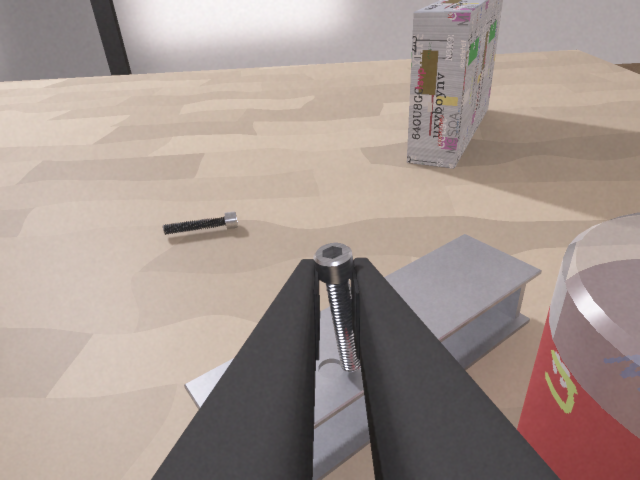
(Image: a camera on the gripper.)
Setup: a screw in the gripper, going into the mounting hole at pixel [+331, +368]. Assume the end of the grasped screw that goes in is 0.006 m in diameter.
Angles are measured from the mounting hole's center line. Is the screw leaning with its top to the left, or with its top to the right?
Top to the left

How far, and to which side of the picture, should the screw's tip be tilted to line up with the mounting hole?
5° to the left

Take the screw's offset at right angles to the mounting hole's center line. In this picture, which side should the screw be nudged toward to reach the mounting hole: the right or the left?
It should be nudged toward the left.

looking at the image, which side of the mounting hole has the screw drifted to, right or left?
right

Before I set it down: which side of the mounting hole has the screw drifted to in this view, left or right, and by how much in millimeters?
Right, 5.7 millimeters

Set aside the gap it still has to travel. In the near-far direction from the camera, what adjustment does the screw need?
Move it farther from the camera.

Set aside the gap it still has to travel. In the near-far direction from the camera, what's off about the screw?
It's too near the camera.
